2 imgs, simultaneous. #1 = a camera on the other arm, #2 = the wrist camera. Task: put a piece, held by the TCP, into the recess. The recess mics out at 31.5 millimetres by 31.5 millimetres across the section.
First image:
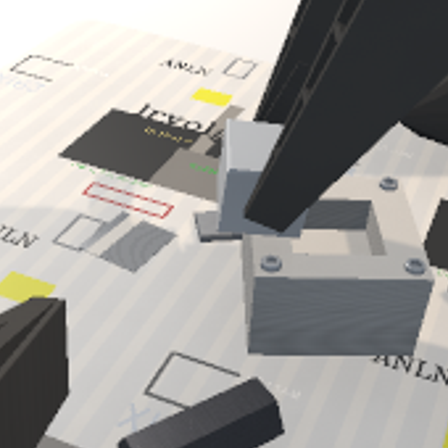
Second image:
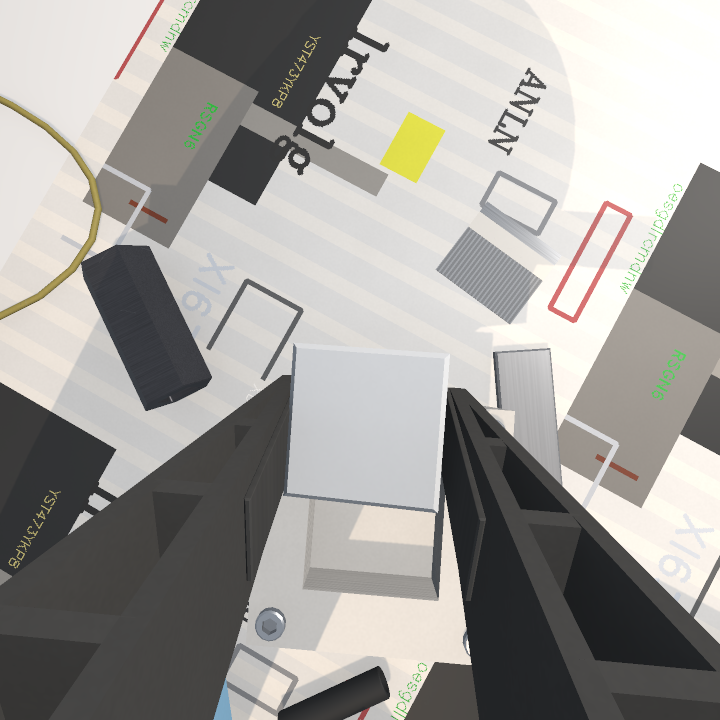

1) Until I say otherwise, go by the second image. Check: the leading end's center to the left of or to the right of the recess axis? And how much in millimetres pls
Right, 1 mm
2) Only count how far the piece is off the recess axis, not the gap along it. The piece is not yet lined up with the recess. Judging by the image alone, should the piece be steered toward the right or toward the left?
Toward the left
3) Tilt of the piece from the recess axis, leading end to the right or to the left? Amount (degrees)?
Right, 6°
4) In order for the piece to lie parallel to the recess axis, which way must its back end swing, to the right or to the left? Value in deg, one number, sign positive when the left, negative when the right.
-6
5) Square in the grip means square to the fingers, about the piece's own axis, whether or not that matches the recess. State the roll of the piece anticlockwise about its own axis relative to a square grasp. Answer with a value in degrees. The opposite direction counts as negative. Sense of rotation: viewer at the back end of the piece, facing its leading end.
0
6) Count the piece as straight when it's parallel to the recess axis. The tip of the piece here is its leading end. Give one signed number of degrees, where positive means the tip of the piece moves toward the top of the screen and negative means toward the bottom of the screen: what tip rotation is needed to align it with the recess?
-4
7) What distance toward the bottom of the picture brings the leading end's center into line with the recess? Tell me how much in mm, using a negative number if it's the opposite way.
27
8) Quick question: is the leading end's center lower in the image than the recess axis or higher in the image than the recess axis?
Higher
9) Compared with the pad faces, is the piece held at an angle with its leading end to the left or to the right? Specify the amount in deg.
Right, 6°
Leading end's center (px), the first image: (257, 209)
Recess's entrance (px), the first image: (334, 225)
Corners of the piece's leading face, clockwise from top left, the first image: (219, 181), (291, 188), (296, 238), (220, 231)
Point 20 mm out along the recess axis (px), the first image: (342, 176)
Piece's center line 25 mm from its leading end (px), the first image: (269, 149)
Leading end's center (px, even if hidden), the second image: (378, 409)
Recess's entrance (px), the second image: (375, 525)
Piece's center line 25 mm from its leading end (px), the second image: (364, 426)
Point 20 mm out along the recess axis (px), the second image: (375, 555)
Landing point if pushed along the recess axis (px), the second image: (377, 408)
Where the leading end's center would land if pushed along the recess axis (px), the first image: (255, 225)
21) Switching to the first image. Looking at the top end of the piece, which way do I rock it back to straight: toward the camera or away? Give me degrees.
Away from the camera, 5°
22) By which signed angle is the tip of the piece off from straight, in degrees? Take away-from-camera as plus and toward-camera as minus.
+5°
